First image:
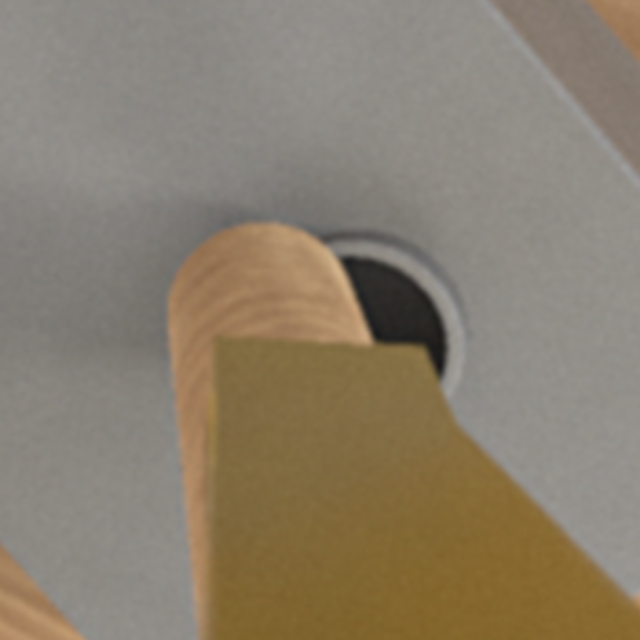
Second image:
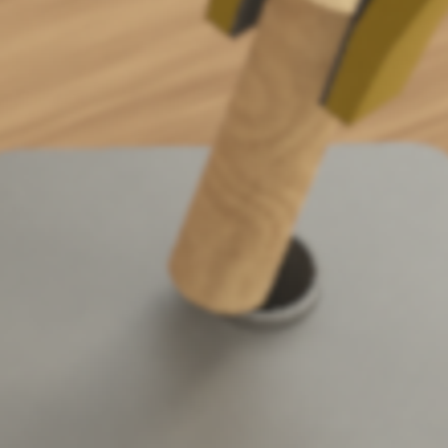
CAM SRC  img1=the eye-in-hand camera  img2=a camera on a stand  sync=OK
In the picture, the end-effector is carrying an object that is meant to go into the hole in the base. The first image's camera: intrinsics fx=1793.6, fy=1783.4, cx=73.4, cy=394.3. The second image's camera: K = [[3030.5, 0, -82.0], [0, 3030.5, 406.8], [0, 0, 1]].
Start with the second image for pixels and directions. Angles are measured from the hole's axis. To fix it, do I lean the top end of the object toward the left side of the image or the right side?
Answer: Left side

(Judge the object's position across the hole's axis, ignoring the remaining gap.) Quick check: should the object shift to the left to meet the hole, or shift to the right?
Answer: It should shift to the right.

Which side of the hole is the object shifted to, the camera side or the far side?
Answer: The camera side, 6 mm.

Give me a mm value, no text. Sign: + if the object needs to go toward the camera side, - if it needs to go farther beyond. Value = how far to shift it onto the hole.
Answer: -6

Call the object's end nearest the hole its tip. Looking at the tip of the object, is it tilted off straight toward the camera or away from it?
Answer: Toward
